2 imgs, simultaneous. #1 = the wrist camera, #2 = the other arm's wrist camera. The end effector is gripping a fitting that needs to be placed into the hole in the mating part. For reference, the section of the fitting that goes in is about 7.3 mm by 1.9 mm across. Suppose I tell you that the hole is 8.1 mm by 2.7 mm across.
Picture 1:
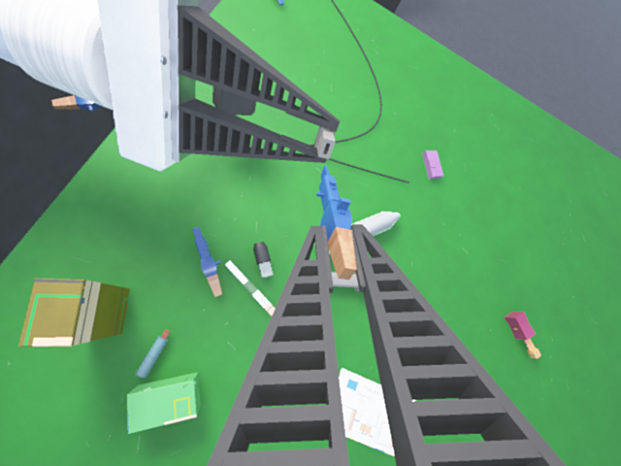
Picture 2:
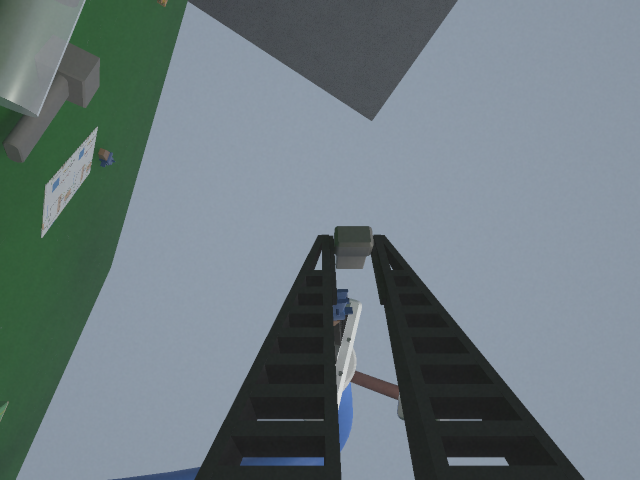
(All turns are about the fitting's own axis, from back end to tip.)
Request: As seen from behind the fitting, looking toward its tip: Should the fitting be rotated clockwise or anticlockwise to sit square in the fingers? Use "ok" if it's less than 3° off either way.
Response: Anticlockwise
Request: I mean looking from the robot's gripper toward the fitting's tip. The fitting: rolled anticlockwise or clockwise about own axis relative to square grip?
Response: Clockwise
